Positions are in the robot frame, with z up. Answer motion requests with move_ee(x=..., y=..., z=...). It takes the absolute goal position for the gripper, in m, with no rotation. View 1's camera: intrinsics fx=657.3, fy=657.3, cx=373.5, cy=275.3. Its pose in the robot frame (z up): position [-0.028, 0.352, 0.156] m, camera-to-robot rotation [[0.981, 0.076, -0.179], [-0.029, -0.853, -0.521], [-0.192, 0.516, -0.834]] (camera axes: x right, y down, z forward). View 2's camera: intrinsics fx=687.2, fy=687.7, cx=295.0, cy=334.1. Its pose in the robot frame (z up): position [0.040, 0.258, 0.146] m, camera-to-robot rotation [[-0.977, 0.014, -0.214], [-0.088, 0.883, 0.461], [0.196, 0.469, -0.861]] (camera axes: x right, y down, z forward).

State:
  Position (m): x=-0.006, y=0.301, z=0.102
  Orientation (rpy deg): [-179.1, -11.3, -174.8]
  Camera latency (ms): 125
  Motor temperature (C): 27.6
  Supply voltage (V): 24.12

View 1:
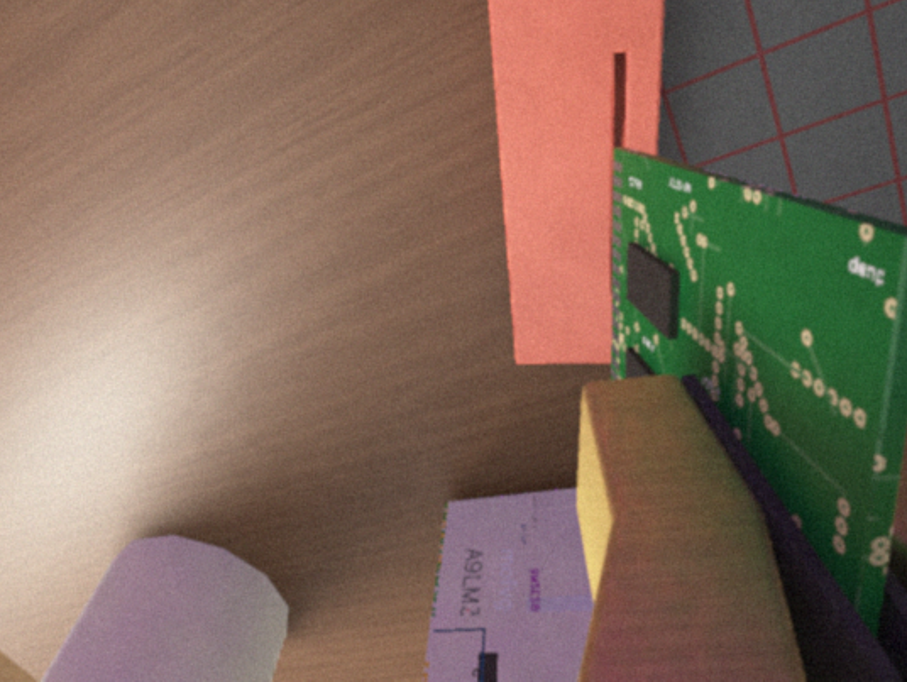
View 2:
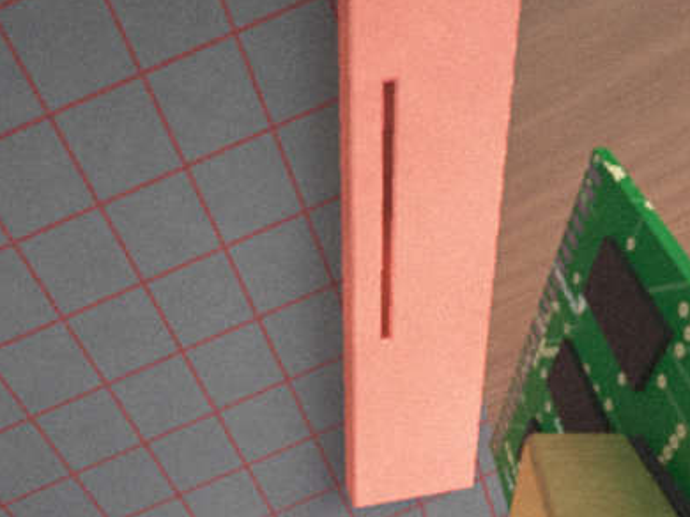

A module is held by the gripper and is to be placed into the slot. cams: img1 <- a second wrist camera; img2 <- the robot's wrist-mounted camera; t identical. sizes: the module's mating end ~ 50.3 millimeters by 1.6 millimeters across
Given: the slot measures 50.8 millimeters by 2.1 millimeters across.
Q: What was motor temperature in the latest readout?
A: 27.6 C
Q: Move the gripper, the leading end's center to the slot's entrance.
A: move_ee(x=-0.001, y=0.303, z=0.056)
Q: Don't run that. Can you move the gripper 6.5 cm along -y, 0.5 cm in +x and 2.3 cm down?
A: move_ee(x=-0.001, y=0.236, z=0.079)
